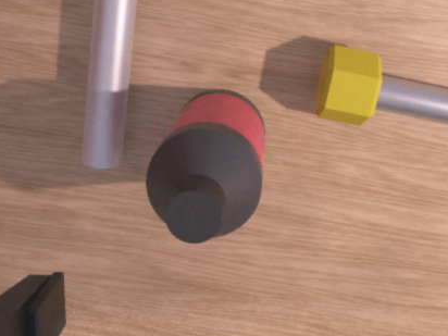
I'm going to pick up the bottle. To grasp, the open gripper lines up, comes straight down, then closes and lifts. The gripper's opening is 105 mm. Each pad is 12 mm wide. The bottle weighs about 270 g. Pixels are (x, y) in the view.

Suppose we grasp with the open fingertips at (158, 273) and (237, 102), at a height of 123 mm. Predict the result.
It's held firmly, and lifts cleanly.
